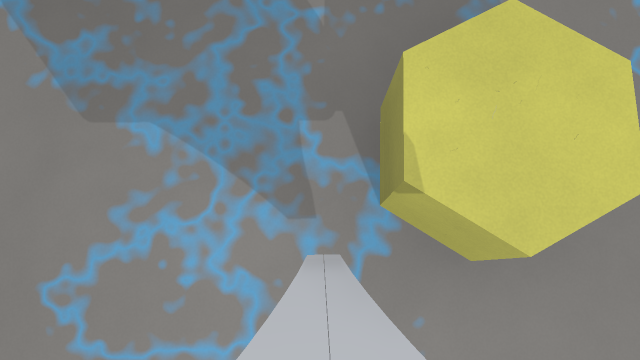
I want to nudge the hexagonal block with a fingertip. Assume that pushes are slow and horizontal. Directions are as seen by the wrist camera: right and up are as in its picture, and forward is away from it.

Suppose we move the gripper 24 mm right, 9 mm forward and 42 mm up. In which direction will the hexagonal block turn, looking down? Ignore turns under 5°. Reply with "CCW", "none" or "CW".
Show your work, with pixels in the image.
The push goes from [323, 261] to [395, 131].
In the image, it goes mostly up.
The center of mass is at [490, 141]. Projected to the push's height, it's at [482, 147].
The push's line passes left of the center of mass.
Pushing up, left of the center of mass, turns it clockwise.
Answer: CW
